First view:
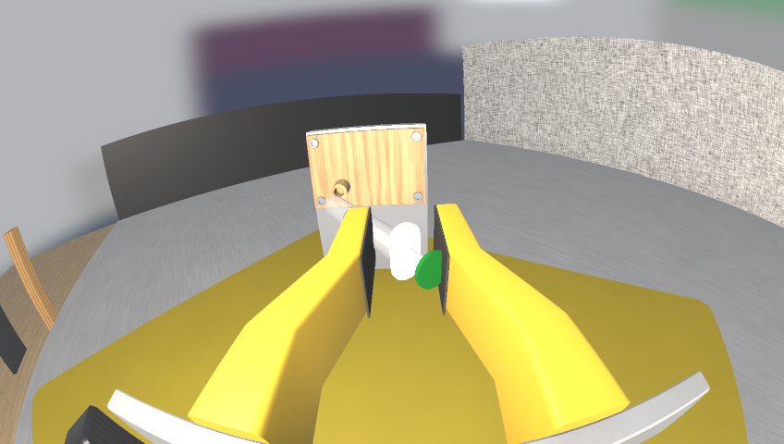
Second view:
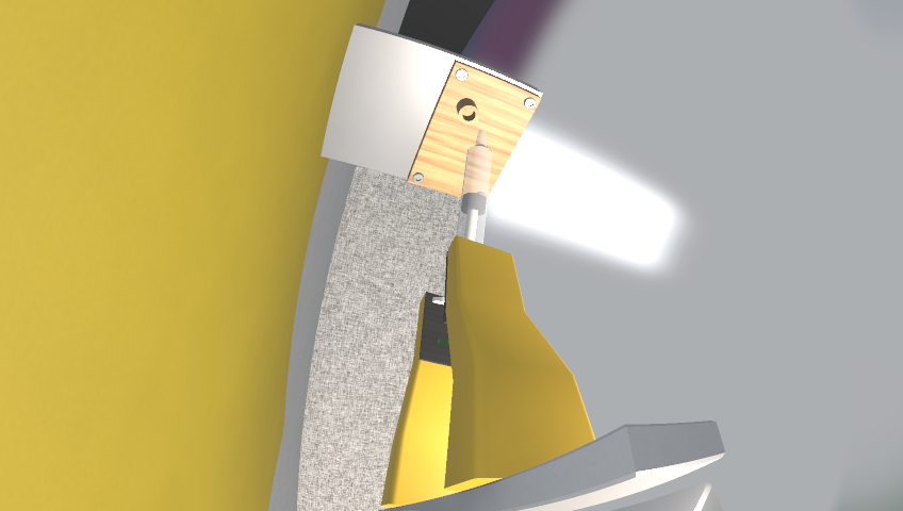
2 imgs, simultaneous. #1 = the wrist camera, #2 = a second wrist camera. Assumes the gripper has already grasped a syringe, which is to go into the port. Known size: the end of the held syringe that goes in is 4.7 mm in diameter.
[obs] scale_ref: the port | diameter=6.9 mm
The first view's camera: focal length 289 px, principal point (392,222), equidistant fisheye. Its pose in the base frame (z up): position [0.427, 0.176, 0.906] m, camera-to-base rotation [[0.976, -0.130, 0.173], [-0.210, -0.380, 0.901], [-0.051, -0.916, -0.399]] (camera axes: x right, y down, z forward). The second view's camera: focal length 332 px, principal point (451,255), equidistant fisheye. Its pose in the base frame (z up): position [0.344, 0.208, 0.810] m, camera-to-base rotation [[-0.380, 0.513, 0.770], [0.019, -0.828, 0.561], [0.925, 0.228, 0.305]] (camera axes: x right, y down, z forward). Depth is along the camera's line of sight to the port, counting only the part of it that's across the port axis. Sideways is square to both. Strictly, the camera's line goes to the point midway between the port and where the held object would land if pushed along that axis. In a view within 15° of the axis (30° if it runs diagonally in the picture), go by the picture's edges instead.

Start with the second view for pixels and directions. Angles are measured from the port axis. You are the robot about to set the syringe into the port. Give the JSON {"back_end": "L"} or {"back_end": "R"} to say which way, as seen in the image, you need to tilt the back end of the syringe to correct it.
{"back_end": "R"}
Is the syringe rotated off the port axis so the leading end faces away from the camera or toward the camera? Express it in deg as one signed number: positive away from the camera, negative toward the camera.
-27
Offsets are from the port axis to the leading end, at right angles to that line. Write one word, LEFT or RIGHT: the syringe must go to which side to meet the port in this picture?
LEFT
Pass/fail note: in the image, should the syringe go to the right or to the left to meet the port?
To the left
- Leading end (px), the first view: (327,200)
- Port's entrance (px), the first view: (338,192)
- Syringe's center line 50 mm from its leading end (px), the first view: (368,227)
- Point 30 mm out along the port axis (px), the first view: (328,208)
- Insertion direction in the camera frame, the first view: [0.02, -0.40, 0.92]
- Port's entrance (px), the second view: (469,115)
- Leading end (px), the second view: (482,132)
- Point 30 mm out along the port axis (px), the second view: (476,137)
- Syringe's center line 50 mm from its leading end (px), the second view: (470,234)
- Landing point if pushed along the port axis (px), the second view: (475,114)
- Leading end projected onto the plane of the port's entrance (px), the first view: (336,188)
